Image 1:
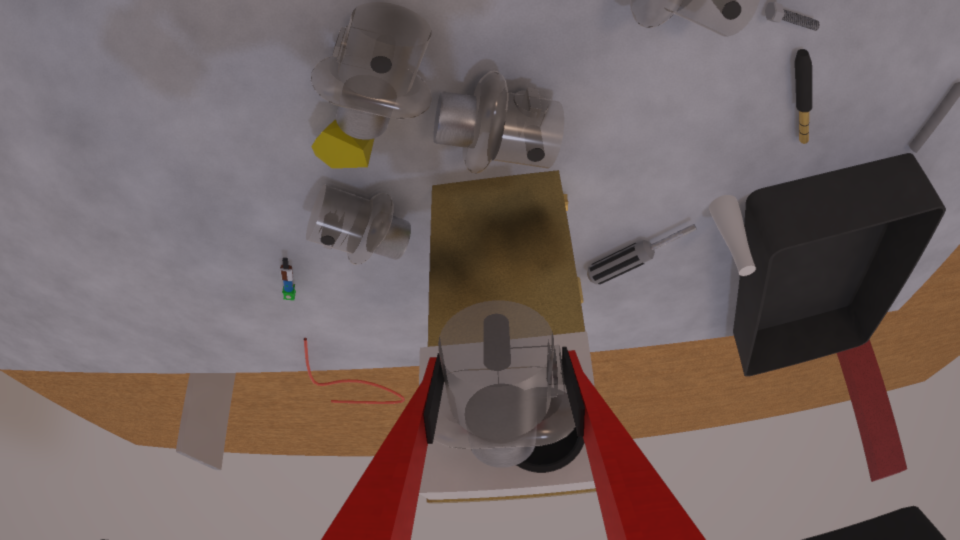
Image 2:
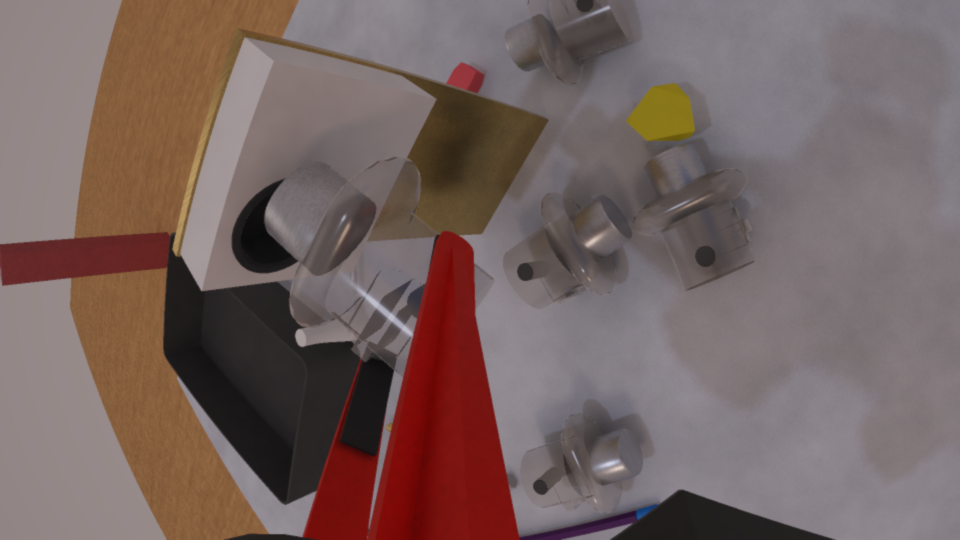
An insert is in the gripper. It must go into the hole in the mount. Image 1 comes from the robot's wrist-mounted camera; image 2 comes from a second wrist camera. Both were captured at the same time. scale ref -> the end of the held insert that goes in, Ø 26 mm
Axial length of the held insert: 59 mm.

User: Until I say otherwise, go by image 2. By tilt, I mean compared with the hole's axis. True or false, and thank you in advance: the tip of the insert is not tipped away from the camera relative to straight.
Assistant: True

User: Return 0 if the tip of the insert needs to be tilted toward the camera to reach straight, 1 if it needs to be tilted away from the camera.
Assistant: 1

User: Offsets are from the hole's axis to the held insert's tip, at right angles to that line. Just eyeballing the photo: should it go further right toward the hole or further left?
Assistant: It should go further left.

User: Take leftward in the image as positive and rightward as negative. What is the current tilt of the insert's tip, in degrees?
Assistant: 6°

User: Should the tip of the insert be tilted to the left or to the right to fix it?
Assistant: The tip should be tilted to the right.

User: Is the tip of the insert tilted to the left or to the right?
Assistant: The tip is tilted to the left.

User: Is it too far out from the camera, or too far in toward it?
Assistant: Too far in toward the camera, 13.6 mm.

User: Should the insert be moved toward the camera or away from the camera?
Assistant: away from the camera

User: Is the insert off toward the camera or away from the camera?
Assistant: toward the camera
